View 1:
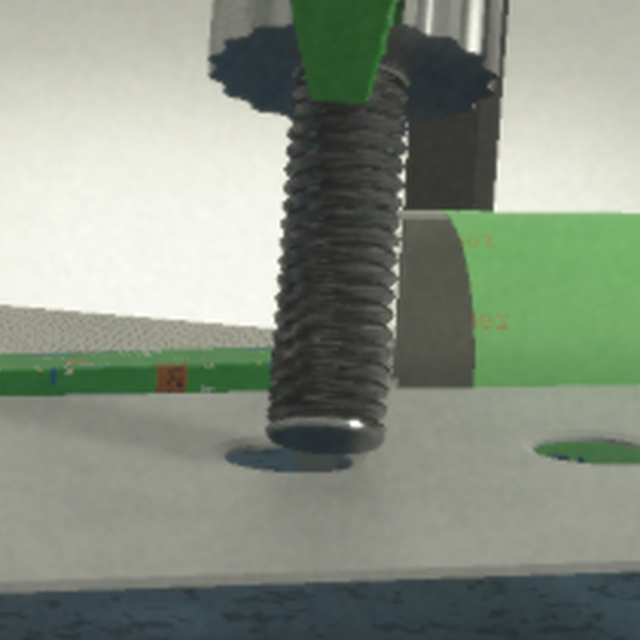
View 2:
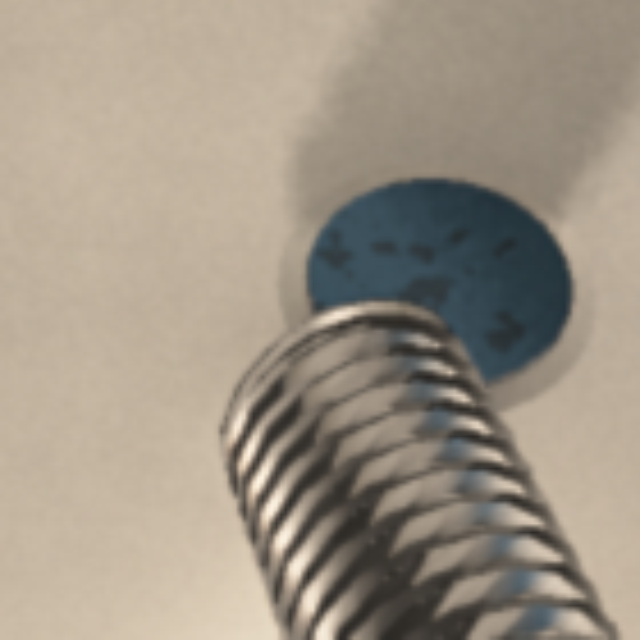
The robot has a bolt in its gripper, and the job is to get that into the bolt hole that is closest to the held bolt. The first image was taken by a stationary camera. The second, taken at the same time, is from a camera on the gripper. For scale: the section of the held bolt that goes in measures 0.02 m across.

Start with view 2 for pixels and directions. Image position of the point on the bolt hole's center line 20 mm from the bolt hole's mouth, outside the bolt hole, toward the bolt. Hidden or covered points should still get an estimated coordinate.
[389, 501]
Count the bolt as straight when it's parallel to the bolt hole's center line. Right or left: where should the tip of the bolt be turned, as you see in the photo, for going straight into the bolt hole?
right
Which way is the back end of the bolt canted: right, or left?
It's canted right.
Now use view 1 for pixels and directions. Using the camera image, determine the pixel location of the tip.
[324, 440]
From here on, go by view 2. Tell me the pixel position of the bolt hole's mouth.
[437, 295]
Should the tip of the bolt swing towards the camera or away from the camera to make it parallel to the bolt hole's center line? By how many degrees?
Towards, 10 deg
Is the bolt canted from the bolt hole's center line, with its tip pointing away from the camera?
Yes
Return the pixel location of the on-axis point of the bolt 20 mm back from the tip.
[425, 589]
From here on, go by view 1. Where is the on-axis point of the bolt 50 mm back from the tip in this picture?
[346, 146]
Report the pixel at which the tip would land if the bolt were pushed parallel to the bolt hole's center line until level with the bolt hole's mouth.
[323, 466]
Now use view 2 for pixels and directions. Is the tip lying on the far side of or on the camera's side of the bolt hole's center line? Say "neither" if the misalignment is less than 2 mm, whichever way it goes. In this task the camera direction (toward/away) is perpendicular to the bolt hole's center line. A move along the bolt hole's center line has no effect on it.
Far side
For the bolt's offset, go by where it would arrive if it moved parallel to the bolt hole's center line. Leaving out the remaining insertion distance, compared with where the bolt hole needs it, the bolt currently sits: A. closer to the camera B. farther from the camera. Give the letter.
B
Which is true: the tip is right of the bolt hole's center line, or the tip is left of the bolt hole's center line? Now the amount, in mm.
Left, 5.0 mm
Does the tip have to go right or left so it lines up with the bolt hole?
Right
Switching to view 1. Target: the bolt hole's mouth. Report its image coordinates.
[288, 454]
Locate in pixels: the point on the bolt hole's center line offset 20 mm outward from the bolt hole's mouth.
[295, 334]
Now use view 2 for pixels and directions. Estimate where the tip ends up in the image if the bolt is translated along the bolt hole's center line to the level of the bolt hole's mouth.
[356, 359]
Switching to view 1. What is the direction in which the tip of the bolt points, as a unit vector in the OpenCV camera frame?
[-0.09, 0.97, -0.20]
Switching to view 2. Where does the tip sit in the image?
[345, 402]
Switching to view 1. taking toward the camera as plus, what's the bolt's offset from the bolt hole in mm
+7.6 mm
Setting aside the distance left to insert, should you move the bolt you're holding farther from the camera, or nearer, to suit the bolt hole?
Farther
